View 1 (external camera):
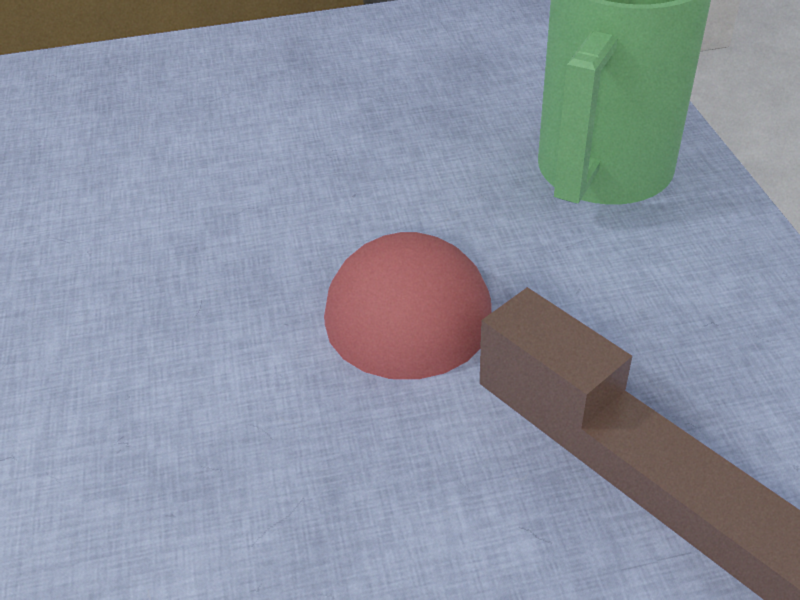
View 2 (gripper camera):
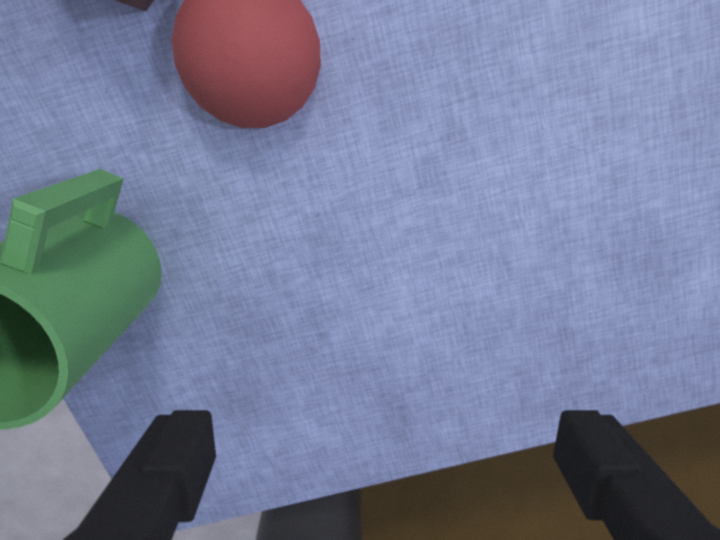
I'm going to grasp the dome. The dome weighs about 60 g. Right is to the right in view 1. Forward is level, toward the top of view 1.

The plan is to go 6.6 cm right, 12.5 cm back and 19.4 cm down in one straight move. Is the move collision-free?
No
